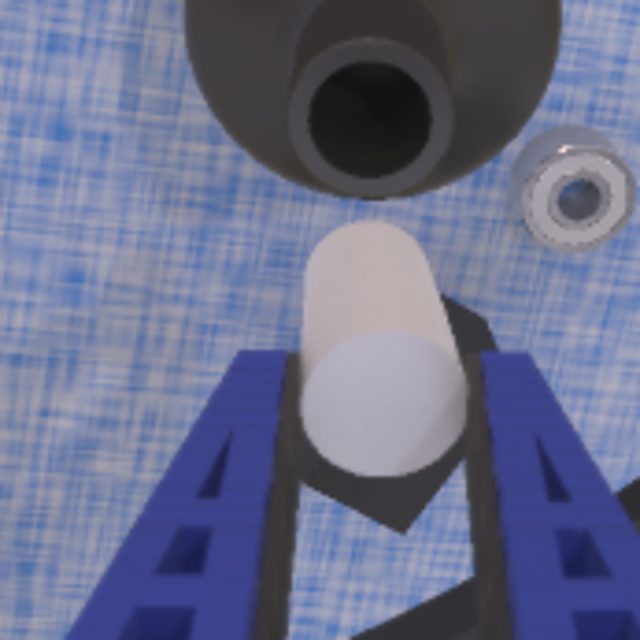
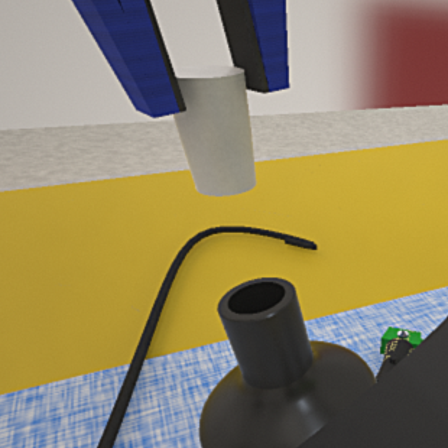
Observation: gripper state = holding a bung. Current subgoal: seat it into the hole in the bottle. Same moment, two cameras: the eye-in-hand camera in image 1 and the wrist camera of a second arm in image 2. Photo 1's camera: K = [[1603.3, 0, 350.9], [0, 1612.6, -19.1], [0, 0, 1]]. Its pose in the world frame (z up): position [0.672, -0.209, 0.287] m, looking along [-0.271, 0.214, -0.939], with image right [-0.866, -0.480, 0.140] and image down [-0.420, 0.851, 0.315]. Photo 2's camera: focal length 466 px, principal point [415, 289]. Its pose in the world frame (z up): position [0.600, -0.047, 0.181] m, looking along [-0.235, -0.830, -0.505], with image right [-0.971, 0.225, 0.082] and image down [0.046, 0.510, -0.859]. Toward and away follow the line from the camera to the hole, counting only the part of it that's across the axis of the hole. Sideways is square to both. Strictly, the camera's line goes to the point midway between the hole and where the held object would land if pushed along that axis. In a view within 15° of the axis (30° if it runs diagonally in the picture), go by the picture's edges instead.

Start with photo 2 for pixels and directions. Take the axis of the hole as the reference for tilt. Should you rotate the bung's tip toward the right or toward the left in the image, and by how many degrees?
Toward the right, 6°
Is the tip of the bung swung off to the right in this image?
No.
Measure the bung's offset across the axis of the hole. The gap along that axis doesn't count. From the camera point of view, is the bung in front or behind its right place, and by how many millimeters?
In front, 4 mm
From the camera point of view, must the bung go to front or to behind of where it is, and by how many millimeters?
To behind, 4 mm
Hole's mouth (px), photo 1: [369, 120]
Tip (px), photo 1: [366, 276]
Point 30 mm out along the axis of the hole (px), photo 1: [367, 225]
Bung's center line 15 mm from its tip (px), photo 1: [378, 358]
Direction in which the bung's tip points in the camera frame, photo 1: [-0.06, -0.32, 0.94]
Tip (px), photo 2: [226, 185]
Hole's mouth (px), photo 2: [256, 297]
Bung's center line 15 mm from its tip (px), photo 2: [211, 112]
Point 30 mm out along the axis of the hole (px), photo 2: [220, 188]
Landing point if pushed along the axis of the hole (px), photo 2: [264, 304]
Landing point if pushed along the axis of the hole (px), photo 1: [369, 157]
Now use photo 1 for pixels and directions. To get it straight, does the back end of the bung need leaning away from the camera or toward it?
Toward the camera
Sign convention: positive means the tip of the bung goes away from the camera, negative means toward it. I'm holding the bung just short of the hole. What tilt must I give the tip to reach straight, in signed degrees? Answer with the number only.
3
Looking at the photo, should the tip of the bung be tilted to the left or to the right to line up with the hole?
To the right.
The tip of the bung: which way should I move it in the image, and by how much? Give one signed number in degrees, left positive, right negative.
-5°
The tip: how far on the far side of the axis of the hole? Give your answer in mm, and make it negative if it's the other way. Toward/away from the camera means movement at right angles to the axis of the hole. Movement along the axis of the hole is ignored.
5
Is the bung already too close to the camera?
No
